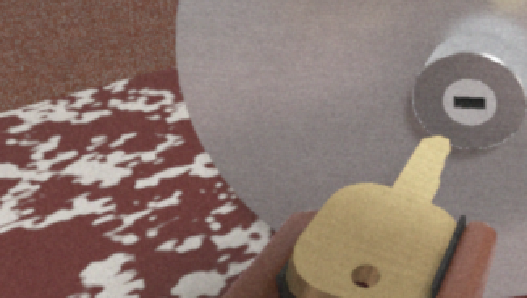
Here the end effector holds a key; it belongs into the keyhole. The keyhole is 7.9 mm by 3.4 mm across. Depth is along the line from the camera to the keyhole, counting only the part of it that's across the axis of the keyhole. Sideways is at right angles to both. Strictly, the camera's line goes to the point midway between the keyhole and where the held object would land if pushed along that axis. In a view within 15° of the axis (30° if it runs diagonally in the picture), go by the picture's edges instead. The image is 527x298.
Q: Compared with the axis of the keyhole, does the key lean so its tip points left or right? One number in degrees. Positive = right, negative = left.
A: 3

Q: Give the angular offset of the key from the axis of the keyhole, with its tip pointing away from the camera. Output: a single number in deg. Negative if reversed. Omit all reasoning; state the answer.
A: -1

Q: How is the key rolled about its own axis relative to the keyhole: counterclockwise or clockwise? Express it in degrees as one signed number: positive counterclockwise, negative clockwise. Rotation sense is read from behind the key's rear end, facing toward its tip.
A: -22

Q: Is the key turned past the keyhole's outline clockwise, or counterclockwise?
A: clockwise

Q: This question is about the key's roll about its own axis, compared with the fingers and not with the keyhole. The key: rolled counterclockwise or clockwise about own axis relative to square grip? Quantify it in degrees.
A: clockwise, 22°

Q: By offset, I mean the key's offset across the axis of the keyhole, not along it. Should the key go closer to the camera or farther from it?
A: Farther

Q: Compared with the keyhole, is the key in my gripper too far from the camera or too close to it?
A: It's too close to the camera.

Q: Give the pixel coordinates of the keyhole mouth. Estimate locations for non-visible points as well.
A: [469, 102]

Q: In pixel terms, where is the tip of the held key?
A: [442, 142]

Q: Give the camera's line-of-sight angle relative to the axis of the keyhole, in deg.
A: 33°

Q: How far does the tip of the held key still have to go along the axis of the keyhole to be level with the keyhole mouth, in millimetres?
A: 26 mm

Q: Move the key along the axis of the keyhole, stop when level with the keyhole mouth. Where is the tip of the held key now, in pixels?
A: [470, 82]

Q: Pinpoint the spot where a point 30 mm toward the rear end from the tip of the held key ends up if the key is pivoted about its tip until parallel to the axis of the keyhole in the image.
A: [390, 252]
